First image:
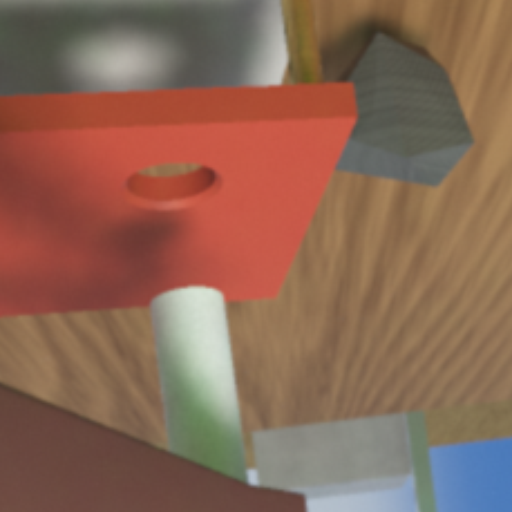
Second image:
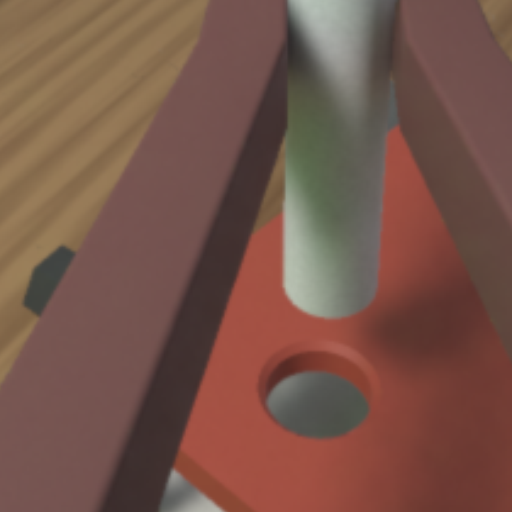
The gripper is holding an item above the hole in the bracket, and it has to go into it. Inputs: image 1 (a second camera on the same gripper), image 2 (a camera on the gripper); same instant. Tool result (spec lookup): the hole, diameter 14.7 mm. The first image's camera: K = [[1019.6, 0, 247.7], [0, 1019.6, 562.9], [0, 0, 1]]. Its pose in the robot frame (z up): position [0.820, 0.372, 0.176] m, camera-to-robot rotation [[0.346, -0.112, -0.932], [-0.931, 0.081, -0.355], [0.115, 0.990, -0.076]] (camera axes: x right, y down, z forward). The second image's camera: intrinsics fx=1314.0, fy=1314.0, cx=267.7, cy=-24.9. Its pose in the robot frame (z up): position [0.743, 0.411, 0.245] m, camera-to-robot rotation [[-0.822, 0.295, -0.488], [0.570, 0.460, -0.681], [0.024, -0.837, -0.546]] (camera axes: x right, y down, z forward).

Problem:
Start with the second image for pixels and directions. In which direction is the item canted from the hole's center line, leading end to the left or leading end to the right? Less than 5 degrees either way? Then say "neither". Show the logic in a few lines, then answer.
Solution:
Leading end at (330, 282)
30 mm back along its center line: (337, 99)
If it were straight, that would be at (343, 99)
The difference has a component of 6.1 px to the left
At about 8.62 px/mm, that's 6.1 / 8.62 = 0.7 mm
Its back end leans asin(0.7 / 30) = 1° that way, so its leading end points to the right
Answer: neither
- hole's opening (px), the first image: (171, 187)
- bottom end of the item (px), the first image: (186, 301)
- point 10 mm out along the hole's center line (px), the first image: (178, 246)
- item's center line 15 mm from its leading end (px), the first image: (198, 390)
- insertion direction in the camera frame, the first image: [-0.12, -0.99, 0.08]
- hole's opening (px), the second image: (319, 387)
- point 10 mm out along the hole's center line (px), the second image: (322, 337)
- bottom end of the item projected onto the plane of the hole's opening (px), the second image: (323, 379)
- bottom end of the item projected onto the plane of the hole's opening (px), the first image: (174, 191)
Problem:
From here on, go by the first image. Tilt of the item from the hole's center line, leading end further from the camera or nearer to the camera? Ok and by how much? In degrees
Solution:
1 degree further
